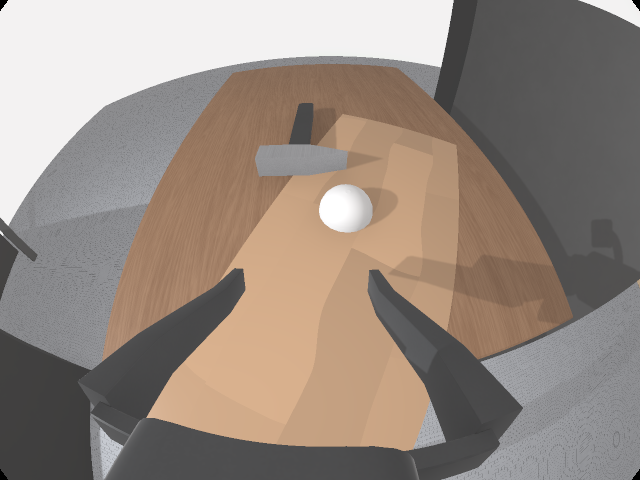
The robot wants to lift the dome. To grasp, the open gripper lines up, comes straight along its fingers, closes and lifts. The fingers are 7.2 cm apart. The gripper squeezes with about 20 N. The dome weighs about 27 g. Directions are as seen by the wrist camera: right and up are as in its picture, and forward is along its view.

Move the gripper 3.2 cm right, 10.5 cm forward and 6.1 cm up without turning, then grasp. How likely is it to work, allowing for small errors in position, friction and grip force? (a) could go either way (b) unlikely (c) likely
c

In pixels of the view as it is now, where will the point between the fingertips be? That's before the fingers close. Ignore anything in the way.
[344, 202]
